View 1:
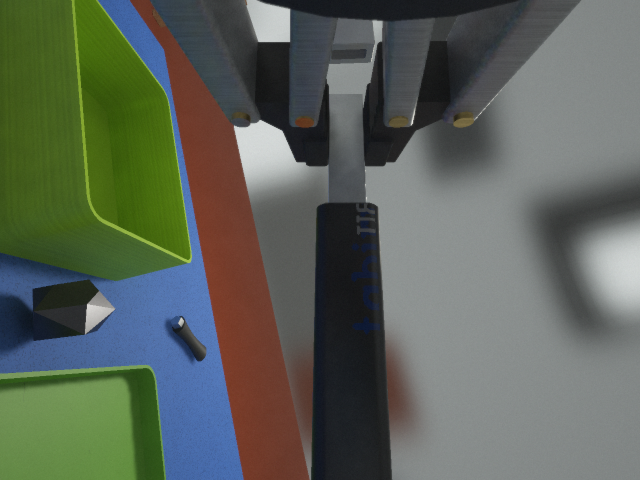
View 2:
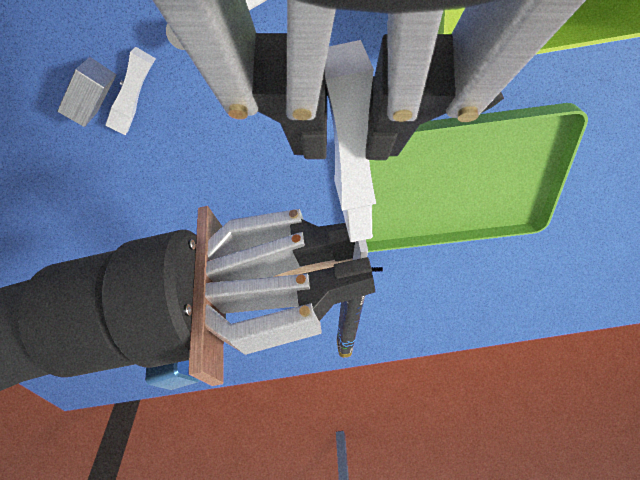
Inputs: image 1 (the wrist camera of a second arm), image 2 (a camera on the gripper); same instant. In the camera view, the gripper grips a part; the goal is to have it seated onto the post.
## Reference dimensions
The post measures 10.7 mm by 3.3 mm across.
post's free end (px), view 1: [345, 97]
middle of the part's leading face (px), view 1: [348, 54]
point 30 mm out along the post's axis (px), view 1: [344, 31]
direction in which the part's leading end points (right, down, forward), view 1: [0.05, 0.96, -0.27]
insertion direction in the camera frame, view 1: [-0.01, 0.92, -0.39]
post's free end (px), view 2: [362, 241]
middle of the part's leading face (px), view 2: [357, 224]
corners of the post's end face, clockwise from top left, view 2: [356, 232], [363, 231], [368, 251], [360, 252]
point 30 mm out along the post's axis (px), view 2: [369, 198]
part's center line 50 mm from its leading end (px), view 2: [349, 124]
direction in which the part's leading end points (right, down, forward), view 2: [0.13, 0.59, 0.80]
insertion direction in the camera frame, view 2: [0.00, 0.55, 0.83]
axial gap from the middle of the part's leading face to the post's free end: 15 mm
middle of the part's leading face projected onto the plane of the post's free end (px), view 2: [354, 244]
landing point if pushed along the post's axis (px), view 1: [349, 89]
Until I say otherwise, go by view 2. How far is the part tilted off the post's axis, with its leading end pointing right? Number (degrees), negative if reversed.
8
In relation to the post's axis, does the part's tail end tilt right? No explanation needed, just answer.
no
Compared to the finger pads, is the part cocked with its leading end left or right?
right
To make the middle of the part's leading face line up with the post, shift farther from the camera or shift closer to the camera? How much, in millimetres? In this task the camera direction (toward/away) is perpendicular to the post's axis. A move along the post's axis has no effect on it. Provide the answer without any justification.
farther, 2 mm
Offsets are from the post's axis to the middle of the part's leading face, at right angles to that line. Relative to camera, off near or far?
Near
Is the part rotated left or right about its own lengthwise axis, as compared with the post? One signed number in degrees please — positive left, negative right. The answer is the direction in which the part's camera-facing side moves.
-2
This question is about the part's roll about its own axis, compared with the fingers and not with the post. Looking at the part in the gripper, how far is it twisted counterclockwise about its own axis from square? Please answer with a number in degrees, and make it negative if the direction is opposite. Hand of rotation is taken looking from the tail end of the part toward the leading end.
10
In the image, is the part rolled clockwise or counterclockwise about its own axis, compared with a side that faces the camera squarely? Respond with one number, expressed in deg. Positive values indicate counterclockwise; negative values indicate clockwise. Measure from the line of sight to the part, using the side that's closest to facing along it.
8
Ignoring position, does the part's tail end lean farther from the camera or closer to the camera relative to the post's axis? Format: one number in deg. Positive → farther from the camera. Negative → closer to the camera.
1
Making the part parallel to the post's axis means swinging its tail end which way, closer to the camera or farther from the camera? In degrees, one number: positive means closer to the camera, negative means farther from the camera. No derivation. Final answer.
1
